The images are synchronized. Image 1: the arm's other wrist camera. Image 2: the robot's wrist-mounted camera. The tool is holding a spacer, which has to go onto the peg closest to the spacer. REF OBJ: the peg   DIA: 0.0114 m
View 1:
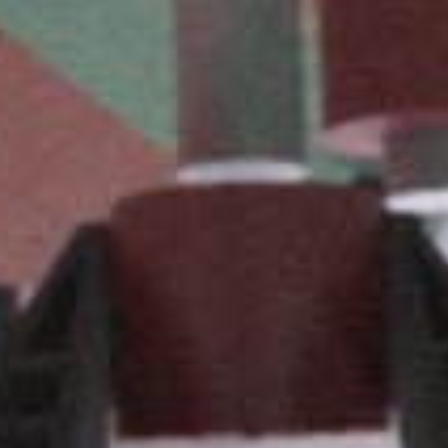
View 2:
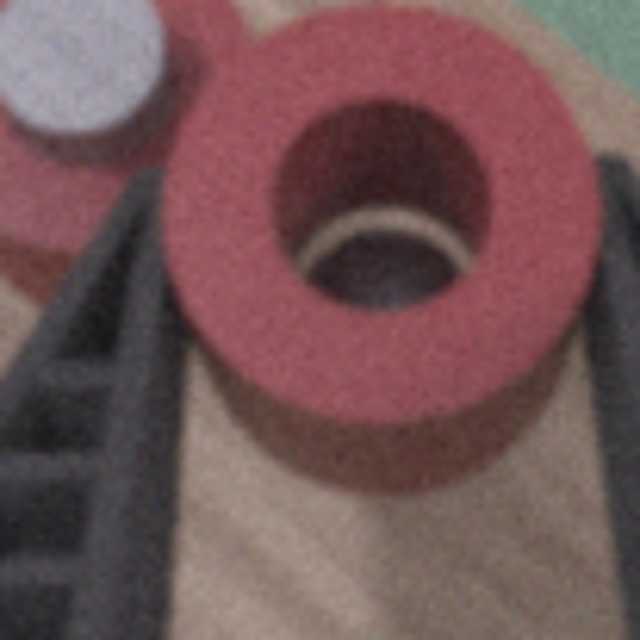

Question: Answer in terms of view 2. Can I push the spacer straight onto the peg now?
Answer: Yes. It's lined up and straight, so push it straight on.
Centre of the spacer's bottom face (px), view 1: (244, 202)
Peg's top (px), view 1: (242, 174)
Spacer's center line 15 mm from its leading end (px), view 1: (251, 378)
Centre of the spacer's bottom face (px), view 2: (384, 304)
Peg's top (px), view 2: (386, 315)
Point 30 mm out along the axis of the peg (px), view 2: (381, 158)
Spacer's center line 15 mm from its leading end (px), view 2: (381, 231)
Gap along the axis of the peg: 2.5 mm
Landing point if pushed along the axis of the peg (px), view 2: (385, 315)
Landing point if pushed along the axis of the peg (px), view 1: (243, 174)
